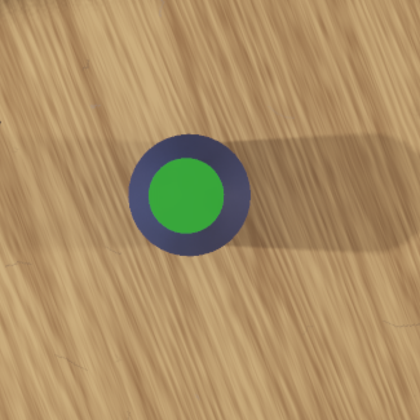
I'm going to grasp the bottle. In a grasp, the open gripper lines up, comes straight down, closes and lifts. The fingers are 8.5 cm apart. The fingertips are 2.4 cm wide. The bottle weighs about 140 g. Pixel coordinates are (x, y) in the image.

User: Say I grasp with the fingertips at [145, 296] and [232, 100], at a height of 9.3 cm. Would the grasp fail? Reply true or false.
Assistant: false
